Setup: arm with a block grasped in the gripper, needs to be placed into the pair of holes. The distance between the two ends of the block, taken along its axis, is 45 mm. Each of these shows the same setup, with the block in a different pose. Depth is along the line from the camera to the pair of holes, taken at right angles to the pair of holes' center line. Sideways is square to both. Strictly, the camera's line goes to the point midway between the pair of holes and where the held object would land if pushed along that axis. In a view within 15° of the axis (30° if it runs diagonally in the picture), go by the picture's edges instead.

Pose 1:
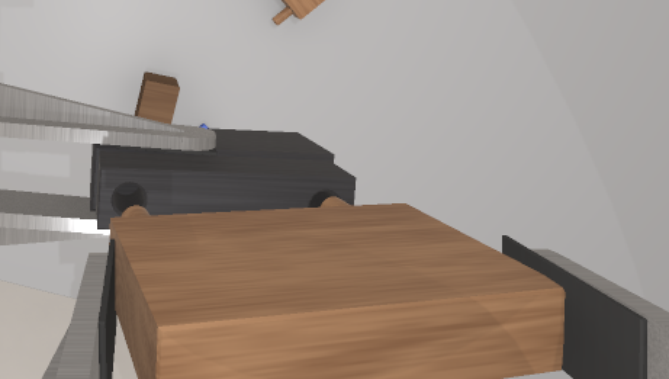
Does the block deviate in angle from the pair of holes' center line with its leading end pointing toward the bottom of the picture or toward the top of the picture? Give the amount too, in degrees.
up, 1°
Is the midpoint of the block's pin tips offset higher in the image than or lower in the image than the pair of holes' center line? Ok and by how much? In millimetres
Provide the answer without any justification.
0.0 mm
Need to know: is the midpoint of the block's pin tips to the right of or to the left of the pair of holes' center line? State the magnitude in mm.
right, 0.2 mm
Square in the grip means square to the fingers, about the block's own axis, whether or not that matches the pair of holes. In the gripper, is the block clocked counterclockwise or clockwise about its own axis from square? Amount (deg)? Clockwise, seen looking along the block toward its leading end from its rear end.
clockwise, 3°
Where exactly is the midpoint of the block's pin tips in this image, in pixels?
(236, 213)
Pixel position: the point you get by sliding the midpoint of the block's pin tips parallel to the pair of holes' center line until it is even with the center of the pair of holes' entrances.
(229, 203)

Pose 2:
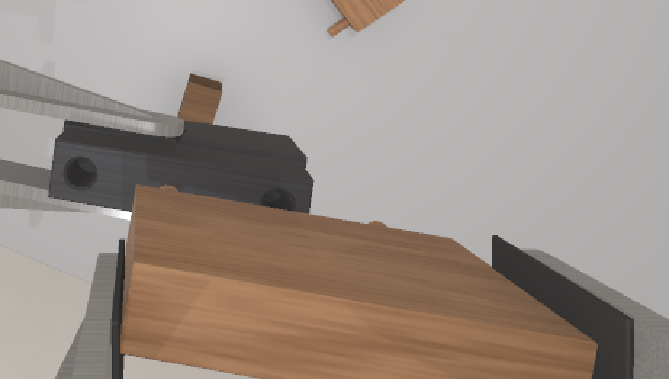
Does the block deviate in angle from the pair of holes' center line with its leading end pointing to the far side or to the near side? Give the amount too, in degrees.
near side, 1°
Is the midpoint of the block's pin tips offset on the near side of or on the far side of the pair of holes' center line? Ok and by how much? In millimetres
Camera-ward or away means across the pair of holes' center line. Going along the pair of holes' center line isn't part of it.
far side, 7.3 mm
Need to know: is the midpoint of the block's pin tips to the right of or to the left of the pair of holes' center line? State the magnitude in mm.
right, 19.1 mm
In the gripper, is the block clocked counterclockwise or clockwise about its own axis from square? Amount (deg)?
clockwise, 10°
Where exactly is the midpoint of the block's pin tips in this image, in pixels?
(270, 216)
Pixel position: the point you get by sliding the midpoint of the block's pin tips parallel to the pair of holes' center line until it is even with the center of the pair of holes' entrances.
(267, 209)

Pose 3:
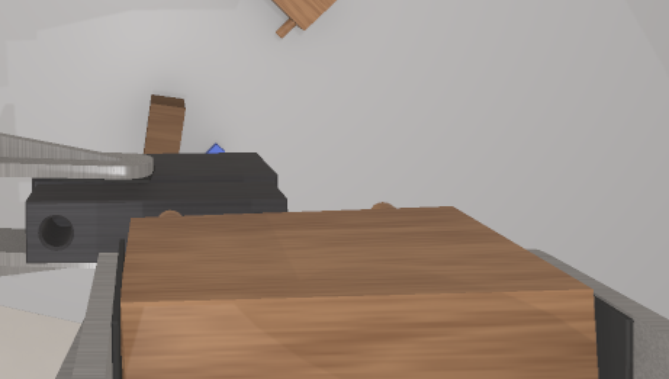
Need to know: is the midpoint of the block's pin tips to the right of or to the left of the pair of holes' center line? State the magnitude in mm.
right, 25.4 mm
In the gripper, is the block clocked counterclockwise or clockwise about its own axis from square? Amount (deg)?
counterclockwise, 2°
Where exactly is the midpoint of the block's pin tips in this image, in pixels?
(275, 219)
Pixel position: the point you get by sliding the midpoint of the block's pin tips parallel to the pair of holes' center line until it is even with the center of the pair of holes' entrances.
(270, 213)
